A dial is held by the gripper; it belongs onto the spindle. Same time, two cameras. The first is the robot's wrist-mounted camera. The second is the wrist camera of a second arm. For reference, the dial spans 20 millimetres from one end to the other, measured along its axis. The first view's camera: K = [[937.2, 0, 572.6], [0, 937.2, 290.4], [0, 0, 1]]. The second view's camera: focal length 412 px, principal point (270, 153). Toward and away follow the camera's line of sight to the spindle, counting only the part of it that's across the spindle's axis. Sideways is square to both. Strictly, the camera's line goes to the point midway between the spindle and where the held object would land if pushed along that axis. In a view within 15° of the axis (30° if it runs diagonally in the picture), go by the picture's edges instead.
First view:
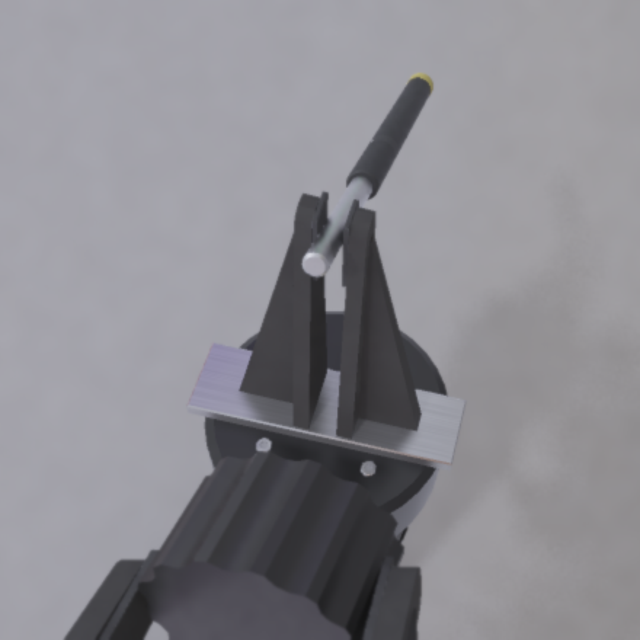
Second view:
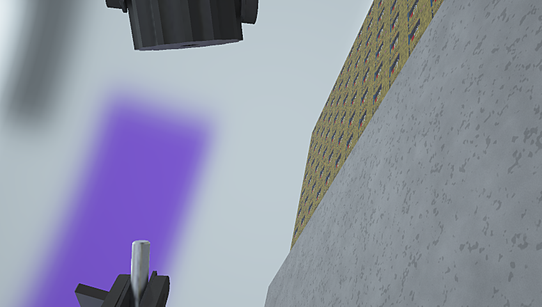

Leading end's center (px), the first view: (303, 521)
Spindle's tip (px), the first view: (314, 266)
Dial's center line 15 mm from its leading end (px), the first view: (263, 600)
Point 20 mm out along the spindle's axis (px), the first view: (289, 308)
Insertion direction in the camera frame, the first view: [0.01, -0.46, 0.89]
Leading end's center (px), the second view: (190, 45)
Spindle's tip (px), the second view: (141, 241)
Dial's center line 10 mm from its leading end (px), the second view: (185, 13)
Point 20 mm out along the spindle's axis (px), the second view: (144, 183)
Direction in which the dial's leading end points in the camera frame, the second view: [0.10, 0.97, 0.21]
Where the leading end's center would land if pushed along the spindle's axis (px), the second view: (181, 248)
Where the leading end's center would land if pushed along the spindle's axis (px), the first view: (380, 327)
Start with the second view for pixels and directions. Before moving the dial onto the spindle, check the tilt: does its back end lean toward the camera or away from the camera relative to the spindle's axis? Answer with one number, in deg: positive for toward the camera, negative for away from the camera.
13
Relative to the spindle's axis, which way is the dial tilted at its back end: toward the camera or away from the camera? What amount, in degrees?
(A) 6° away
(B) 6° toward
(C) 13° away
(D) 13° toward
D
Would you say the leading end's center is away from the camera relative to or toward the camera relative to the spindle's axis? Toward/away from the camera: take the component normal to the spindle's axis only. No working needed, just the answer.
Toward
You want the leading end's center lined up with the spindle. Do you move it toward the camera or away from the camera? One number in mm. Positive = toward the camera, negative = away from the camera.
-15
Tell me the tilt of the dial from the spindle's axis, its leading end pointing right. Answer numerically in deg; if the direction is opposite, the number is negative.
11
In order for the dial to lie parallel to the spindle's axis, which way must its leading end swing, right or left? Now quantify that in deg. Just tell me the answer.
Left, 11°
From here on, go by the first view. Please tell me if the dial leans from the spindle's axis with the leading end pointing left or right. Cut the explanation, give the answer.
Right
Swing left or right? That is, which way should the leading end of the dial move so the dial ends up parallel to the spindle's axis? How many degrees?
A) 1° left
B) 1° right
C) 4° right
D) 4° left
D
